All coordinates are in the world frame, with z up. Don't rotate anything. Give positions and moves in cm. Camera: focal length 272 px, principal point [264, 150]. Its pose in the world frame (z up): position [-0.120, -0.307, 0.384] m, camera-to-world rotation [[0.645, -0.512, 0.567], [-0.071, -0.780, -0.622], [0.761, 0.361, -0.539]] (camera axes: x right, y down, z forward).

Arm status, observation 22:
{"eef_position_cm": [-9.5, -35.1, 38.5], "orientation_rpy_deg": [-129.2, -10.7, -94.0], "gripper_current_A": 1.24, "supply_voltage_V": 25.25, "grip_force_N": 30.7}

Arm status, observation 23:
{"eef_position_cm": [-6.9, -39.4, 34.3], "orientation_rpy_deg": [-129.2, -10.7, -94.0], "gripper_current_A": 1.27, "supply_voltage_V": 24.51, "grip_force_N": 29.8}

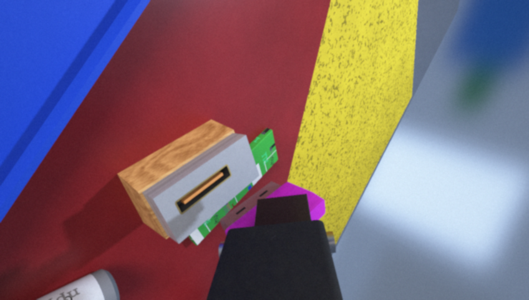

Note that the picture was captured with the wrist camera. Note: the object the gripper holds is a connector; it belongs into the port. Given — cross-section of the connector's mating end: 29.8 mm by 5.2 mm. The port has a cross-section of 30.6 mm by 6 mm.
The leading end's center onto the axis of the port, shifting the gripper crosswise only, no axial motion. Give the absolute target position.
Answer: [-7.3, -39.0, 34.2]
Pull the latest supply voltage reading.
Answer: 24.51 V
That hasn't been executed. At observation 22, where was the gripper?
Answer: [-9.5, -35.1, 38.5]
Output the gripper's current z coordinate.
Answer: 34.3
